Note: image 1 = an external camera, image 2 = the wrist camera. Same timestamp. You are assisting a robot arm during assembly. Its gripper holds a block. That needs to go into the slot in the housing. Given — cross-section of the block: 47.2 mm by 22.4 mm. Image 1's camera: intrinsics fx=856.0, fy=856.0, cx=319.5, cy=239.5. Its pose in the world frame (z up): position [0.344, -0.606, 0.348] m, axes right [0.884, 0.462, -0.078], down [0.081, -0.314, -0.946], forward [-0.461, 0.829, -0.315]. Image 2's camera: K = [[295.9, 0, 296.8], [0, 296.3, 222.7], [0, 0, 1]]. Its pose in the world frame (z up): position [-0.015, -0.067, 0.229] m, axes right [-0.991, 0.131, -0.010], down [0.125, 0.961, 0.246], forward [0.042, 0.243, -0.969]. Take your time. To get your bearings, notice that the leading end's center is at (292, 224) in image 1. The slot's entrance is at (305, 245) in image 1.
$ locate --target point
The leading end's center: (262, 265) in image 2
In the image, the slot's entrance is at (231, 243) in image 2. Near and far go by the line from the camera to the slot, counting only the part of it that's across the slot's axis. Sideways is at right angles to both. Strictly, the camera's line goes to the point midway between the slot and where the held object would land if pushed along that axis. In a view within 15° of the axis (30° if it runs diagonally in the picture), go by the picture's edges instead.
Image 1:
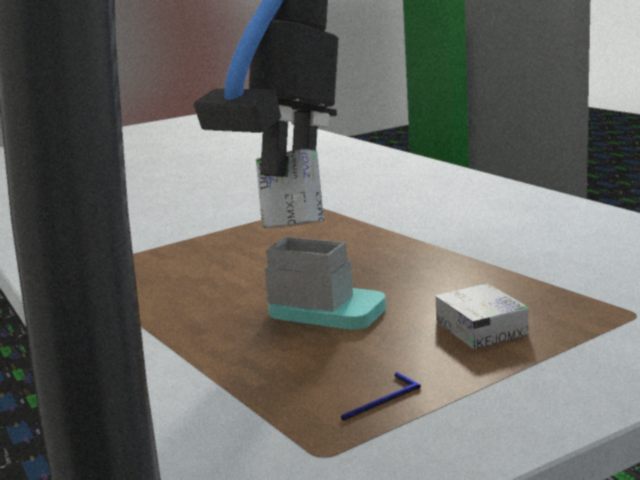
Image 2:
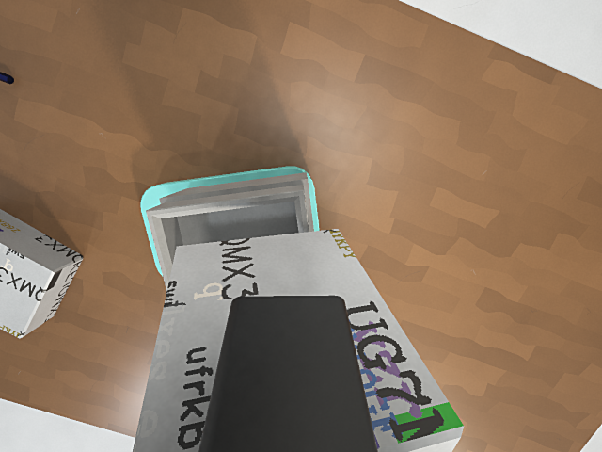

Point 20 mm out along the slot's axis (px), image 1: (303, 221)
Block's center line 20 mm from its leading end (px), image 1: (290, 200)
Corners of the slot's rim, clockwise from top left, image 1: (272, 247), (287, 238), (339, 243), (326, 253)
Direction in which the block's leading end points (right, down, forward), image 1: [0.10, 0.99, -0.05]
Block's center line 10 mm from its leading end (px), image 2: (267, 286)
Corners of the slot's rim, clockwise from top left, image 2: (158, 219), (294, 202), (303, 266), (173, 282)
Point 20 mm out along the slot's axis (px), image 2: (216, 264)
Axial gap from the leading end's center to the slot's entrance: 15.3 mm
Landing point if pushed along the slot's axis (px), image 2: (268, 248)
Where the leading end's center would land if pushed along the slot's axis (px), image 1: (294, 242)

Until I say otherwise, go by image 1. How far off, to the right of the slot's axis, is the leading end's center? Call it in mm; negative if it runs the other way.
-9.1

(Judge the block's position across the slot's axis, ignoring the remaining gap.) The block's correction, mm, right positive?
9.1 mm

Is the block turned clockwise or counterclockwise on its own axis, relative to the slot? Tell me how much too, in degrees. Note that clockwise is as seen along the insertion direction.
6.6° clockwise

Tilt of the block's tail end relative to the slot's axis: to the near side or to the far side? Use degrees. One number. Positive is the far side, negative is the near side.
+21.3

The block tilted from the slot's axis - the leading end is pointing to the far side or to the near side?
Near side

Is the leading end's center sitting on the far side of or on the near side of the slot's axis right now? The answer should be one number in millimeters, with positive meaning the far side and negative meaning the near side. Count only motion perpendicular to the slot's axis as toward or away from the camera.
+9.6

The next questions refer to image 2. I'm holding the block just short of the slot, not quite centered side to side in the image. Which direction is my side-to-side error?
Rightward.

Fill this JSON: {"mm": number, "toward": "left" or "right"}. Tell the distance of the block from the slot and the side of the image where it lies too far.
{"mm": 12.5, "toward": "right"}
